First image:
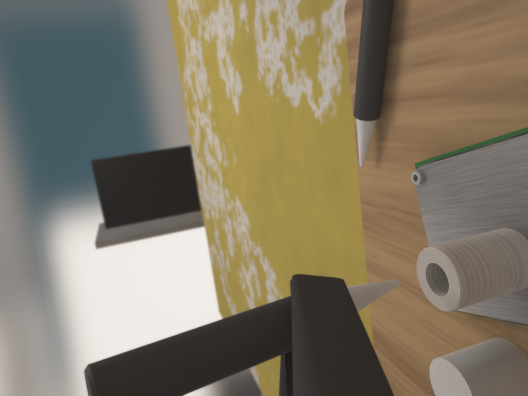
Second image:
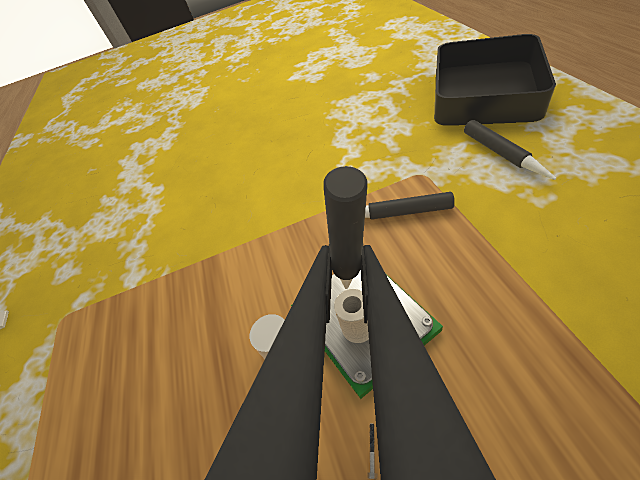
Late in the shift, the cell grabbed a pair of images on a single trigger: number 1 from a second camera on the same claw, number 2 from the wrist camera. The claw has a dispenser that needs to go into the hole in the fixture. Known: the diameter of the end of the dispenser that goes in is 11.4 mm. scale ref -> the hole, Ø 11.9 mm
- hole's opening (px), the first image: (436, 279)
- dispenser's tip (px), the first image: (396, 282)
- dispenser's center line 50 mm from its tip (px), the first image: (278, 327)
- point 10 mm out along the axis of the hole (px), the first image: (412, 286)
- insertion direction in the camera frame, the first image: [0.94, -0.19, 0.28]
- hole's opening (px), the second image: (352, 304)
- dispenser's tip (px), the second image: (346, 287)
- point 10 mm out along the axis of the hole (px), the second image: (350, 296)
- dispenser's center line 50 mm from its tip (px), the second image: (346, 250)
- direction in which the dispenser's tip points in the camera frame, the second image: [0.07, 0.46, 0.89]
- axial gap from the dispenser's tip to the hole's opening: 12.6 mm
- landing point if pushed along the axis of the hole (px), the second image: (349, 297)
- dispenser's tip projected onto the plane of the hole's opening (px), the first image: (426, 274)
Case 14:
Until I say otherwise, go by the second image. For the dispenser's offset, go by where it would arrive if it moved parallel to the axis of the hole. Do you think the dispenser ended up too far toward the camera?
No
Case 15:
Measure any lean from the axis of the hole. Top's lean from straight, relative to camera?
12° toward the camera.
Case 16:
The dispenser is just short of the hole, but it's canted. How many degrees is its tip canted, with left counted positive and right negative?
+5°
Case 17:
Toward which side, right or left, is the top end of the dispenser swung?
right
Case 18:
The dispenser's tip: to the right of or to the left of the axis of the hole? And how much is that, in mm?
left, 0.7 mm
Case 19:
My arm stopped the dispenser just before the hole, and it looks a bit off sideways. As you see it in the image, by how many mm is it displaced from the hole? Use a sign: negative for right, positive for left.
+0.7 mm
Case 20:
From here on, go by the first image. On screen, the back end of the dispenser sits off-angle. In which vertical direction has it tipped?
Down
